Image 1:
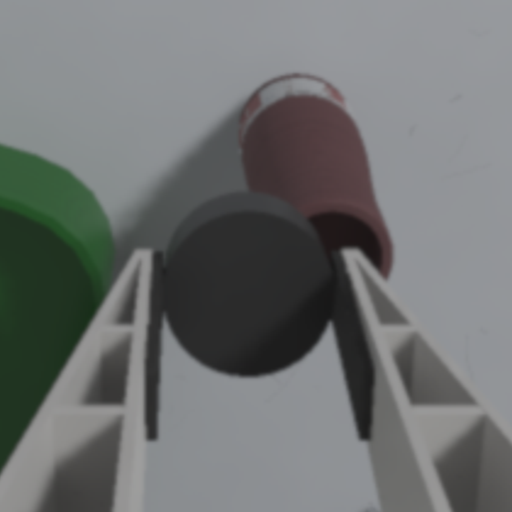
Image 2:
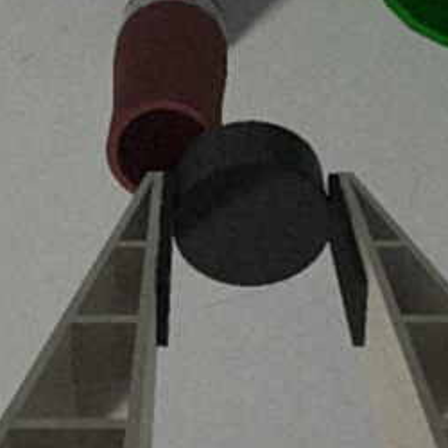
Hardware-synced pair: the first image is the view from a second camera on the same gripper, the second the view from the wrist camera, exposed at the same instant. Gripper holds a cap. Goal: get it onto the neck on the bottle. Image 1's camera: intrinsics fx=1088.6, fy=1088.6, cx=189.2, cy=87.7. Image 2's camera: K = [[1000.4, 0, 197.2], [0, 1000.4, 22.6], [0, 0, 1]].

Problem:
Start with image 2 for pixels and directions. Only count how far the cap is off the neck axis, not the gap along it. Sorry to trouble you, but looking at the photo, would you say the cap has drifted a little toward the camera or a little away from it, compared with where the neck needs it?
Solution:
away
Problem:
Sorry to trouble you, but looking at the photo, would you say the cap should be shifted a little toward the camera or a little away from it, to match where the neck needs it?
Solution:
toward
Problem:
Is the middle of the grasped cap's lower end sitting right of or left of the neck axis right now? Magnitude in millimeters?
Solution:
Right, 17 mm
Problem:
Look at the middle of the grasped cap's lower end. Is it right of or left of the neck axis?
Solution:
Right
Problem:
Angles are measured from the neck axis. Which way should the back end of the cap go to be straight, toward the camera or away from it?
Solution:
Toward the camera, by 10°.
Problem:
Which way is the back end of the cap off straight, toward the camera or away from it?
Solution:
Away from the camera, by 10°.
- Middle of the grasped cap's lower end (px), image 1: x=244, y=269
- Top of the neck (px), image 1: x=330, y=259
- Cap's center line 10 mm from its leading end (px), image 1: x=247, y=288
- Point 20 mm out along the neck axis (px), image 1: x=345, y=312
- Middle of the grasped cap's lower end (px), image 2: x=248, y=181
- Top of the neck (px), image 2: x=164, y=152
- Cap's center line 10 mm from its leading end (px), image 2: x=250, y=214
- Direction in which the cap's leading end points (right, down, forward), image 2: [0.00, -0.49, 0.87]
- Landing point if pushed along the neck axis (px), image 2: x=246, y=161
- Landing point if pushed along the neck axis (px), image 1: x=242, y=249
